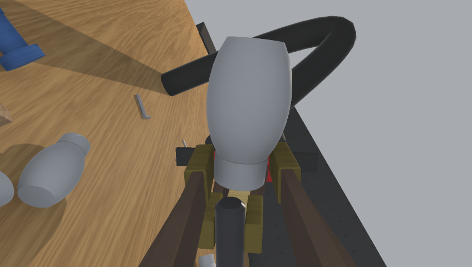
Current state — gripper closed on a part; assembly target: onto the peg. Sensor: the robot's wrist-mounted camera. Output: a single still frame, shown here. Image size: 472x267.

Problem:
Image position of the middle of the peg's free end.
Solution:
(230, 202)

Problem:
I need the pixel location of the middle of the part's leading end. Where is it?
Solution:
(238, 177)

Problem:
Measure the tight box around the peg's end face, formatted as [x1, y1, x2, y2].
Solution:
[218, 196, 241, 209]

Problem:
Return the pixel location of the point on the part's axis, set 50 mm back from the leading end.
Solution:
(251, 75)

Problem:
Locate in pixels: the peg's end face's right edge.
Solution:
(241, 202)

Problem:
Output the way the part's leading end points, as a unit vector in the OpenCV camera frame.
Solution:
[-0.10, 0.94, 0.32]

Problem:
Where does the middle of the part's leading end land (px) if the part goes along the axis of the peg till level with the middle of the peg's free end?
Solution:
(238, 193)

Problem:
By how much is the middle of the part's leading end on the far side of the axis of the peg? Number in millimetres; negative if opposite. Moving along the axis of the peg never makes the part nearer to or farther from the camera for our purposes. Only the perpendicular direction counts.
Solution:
8.5

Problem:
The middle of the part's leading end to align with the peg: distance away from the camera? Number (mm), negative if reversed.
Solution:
-8.5

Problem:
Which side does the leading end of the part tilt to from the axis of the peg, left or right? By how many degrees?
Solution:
Left, 6°
